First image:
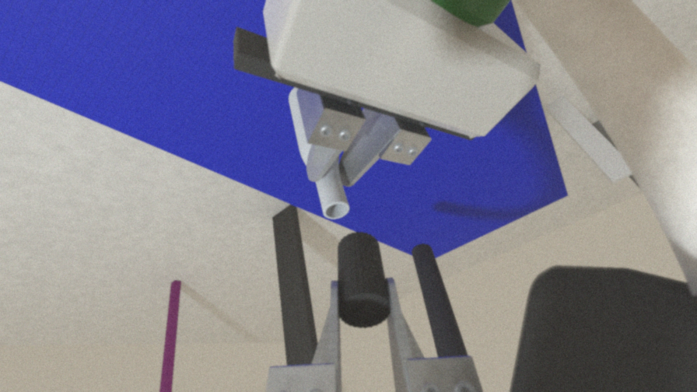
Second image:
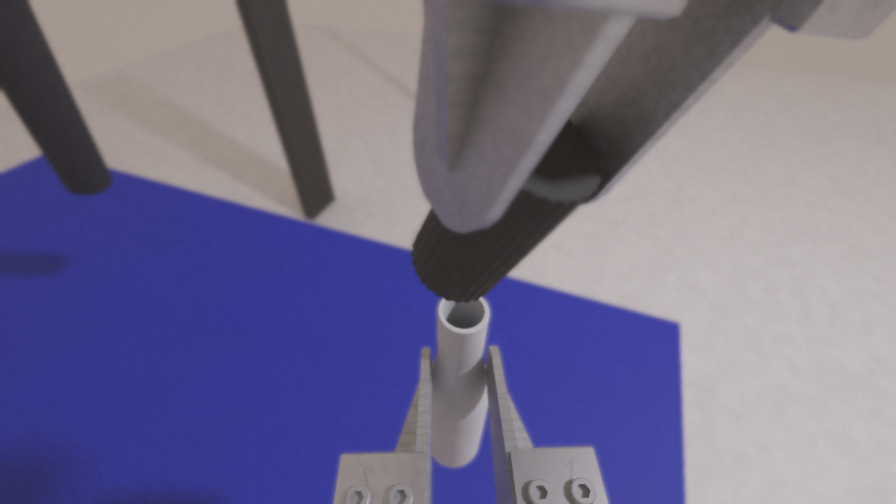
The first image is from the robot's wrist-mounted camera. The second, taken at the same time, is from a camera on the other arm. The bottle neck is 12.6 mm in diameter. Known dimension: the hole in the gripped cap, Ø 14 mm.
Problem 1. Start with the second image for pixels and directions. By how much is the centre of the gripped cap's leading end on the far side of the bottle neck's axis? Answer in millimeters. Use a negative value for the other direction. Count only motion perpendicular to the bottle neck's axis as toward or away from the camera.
-4.3
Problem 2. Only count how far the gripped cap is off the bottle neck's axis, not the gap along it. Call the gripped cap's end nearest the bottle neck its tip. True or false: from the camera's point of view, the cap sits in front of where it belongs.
True
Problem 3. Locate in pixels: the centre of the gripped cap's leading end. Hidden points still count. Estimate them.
x=455, y=260
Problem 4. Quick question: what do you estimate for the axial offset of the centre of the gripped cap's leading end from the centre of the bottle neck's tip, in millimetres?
23.2
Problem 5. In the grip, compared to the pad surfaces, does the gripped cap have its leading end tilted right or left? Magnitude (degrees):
0°
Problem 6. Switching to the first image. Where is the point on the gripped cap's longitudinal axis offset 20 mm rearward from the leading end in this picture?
x=361, y=284
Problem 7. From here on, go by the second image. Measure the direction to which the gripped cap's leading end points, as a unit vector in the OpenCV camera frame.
[-0.33, 0.48, 0.81]
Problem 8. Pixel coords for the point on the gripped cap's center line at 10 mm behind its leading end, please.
x=475, y=233
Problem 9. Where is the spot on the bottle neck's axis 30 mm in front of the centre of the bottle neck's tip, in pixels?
x=470, y=219
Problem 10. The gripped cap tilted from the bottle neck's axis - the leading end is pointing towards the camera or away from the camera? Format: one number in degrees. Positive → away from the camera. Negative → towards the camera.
10
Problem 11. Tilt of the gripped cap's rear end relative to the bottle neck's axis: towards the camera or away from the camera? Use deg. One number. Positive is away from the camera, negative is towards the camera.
-10
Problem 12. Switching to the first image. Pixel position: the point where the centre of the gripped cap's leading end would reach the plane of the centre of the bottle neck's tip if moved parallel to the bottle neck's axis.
x=345, y=206
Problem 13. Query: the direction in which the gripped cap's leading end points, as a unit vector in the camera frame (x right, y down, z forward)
[-0.04, -0.52, 0.86]
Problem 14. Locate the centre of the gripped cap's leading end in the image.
x=358, y=248
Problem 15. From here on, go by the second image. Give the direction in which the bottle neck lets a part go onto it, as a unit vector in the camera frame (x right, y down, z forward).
[-0.02, 0.67, 0.74]
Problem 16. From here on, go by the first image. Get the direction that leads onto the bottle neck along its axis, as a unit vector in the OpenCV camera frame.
[-0.24, -0.74, 0.63]
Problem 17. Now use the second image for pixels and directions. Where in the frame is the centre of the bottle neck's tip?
x=463, y=310
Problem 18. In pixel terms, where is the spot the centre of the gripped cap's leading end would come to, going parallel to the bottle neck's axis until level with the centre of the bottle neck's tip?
x=452, y=324
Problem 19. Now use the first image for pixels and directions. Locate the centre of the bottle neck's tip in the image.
x=336, y=210
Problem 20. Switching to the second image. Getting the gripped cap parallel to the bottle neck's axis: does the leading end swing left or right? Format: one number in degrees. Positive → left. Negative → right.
-19
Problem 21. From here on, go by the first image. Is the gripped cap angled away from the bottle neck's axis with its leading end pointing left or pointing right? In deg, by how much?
8° right
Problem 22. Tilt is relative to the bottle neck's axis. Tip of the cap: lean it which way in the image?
Left
